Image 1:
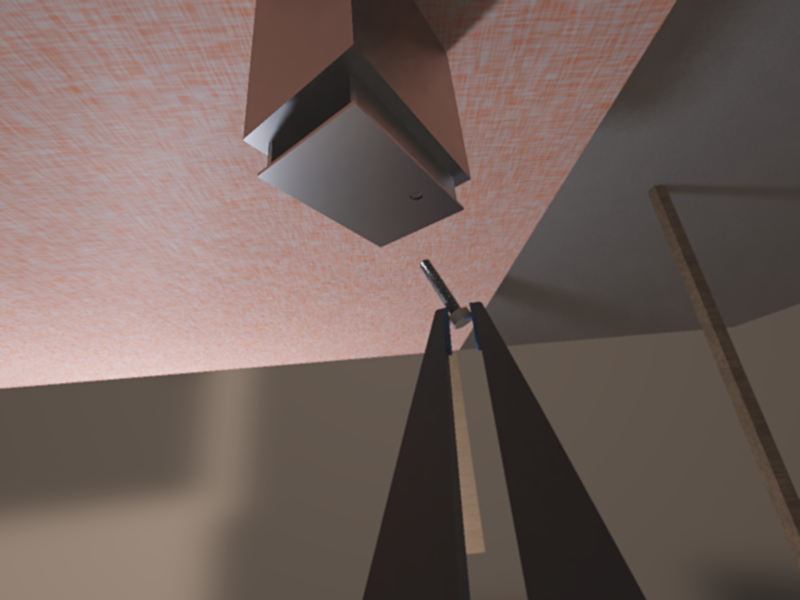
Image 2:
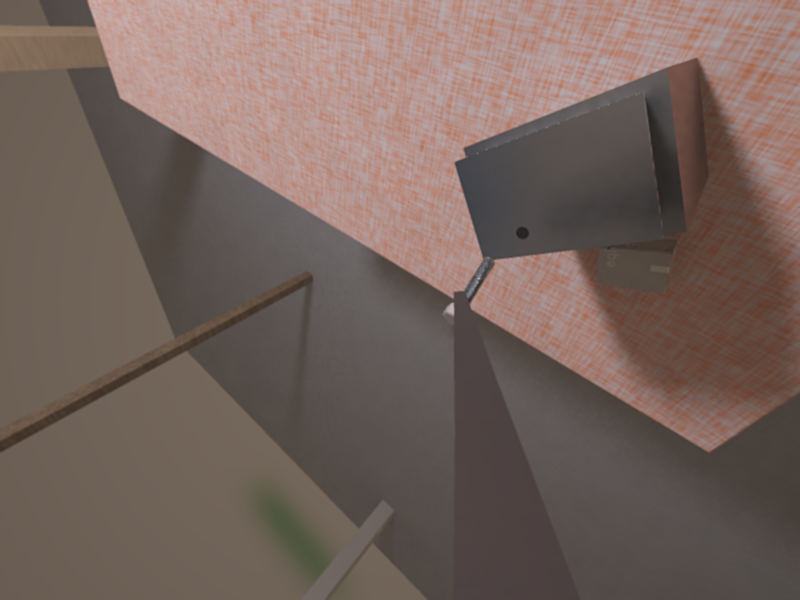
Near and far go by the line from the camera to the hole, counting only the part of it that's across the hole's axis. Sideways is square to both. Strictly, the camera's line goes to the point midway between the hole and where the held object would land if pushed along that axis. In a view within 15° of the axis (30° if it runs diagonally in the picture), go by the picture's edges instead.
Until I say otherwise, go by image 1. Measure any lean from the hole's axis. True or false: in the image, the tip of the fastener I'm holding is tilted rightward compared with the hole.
False

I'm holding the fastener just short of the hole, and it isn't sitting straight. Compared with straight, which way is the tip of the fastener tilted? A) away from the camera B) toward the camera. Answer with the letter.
A
